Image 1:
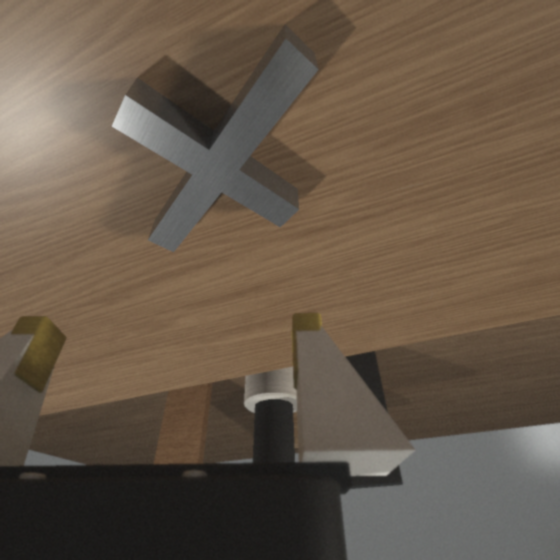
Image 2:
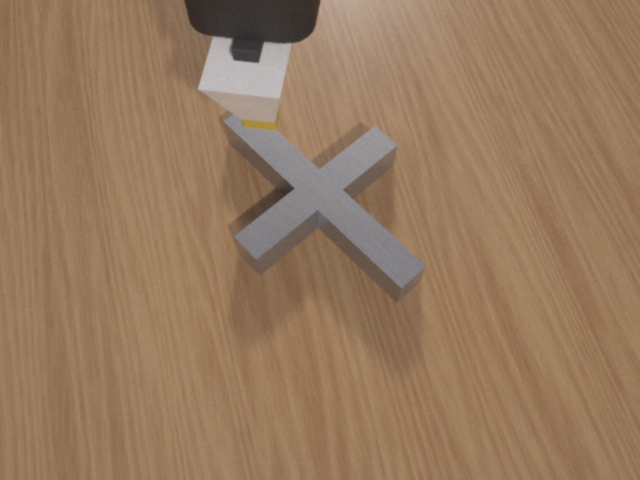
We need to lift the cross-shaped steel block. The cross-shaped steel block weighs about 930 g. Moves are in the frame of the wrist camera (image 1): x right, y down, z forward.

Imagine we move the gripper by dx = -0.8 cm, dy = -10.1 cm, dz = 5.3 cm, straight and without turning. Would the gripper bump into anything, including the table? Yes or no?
No
